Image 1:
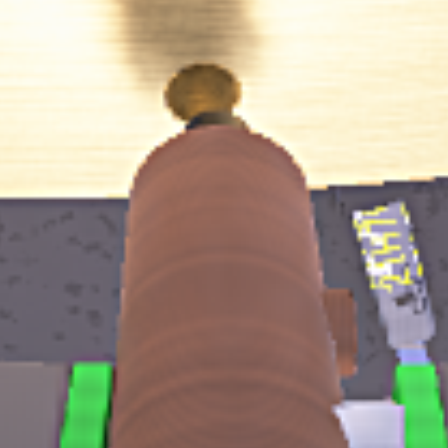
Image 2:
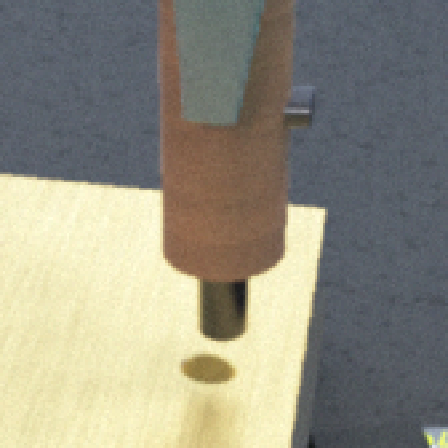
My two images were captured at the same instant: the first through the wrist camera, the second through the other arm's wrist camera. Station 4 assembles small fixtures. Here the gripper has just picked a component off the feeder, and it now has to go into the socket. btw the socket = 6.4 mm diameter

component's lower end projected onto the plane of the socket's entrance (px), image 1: (210, 106)
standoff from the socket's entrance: 5.2 mm
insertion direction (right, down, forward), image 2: [0.01, 0.82, 0.57]
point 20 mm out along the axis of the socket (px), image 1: (229, 230)
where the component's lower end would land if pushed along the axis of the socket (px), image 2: (218, 366)
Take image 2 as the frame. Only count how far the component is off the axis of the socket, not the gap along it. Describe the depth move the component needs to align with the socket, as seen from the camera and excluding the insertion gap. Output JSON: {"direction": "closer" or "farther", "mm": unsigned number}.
{"direction": "closer", "mm": 0.6}
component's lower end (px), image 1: (217, 138)
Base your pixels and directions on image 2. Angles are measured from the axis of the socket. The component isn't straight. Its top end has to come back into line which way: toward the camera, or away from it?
away
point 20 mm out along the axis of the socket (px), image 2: (225, 214)
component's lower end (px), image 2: (223, 328)
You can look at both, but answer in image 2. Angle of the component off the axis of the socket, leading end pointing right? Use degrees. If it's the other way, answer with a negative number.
5
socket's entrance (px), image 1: (202, 96)
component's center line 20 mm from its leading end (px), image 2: (224, 176)
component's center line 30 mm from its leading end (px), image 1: (225, 351)
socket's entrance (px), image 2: (209, 368)
